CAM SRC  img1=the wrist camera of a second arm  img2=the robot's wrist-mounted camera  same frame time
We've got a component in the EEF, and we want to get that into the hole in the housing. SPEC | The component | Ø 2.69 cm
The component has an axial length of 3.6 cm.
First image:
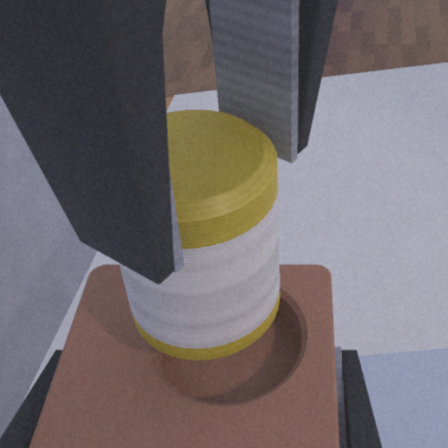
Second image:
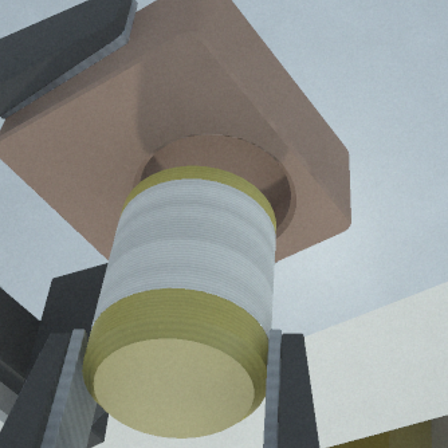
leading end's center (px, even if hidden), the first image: [207, 304]
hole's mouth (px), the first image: [229, 334]
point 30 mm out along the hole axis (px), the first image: [216, 222]
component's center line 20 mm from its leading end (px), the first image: [197, 227]
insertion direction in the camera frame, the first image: [0.00, 0.77, 0.64]
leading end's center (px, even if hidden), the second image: [200, 216]
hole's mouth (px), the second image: [214, 198]
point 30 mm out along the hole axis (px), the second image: [195, 326]
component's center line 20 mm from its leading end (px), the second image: [187, 305]
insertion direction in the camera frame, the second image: [0.02, -0.56, 0.83]
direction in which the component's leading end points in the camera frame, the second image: [0.00, -0.57, 0.82]
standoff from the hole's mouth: 8.4 mm
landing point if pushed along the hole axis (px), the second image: [205, 185]
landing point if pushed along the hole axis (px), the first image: [211, 332]
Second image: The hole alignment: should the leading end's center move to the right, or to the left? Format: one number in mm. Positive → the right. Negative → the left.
2.0
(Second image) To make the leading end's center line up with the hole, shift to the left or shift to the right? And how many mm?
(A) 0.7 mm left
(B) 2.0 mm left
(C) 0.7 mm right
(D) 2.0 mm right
D
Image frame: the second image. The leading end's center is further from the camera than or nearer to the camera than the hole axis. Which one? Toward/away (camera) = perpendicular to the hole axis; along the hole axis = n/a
nearer
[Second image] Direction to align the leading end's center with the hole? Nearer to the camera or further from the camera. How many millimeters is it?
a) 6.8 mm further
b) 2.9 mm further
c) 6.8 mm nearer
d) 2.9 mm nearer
b
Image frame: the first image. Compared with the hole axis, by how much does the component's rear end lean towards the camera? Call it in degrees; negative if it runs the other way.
0
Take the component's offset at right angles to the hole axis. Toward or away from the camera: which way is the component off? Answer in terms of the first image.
Away from the camera
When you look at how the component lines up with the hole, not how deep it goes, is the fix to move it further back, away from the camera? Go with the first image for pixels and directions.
No
